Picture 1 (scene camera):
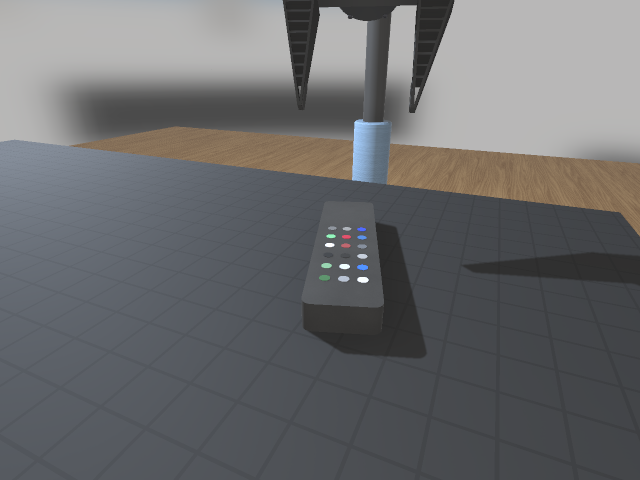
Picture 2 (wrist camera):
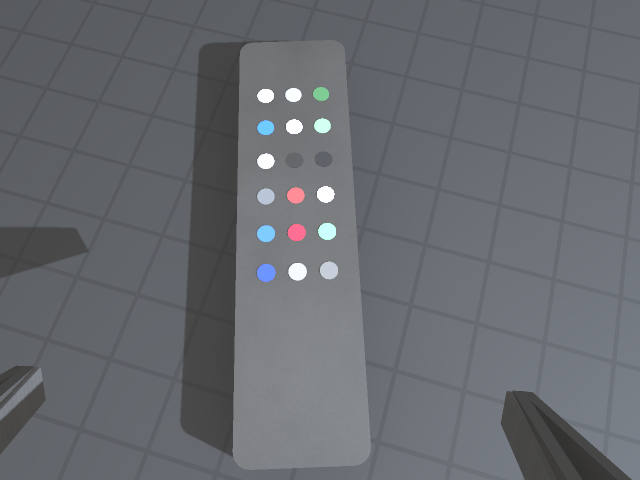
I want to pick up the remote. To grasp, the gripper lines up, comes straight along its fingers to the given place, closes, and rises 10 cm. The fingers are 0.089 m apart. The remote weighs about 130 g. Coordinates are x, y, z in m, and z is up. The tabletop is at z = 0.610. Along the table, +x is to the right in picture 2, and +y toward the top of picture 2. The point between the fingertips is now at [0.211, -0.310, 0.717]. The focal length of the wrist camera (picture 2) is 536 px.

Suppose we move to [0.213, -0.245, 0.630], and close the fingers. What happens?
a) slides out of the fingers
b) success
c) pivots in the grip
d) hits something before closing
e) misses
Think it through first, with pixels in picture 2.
Open fingertips: [186, 231] and [415, 241]
Their height above the table: 0.020 m
Way in: clear.
The fingers overlap it by 0.001 m from their tips.
Width at the pads: 0.046 m
Once gripped, the pads press on it about 5° from head-on.
Weight: about 130 g
Center of mass: [297, 231]
The pads can hold that.
Answer: b
